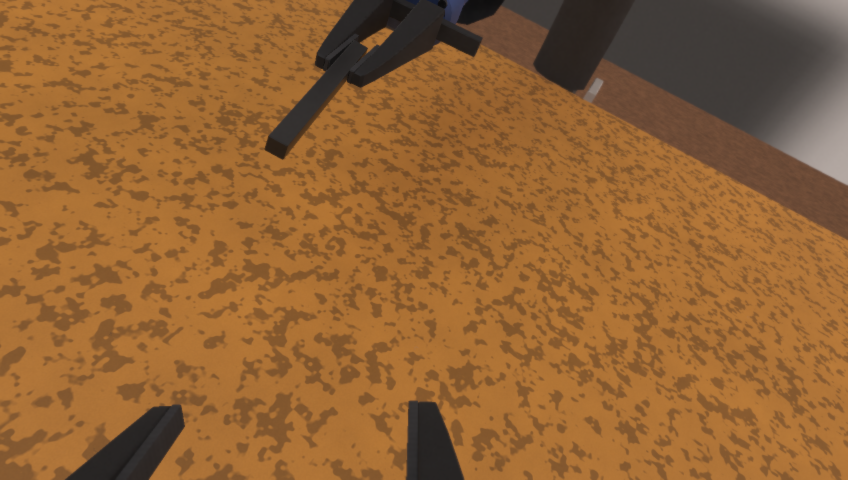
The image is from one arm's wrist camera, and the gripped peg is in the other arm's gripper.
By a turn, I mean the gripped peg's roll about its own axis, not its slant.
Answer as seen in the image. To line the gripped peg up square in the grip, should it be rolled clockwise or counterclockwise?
Counterclockwise
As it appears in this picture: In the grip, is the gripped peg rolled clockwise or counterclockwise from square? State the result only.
Clockwise
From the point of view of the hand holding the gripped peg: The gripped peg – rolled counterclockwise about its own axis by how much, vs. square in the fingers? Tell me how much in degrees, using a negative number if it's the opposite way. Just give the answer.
+8
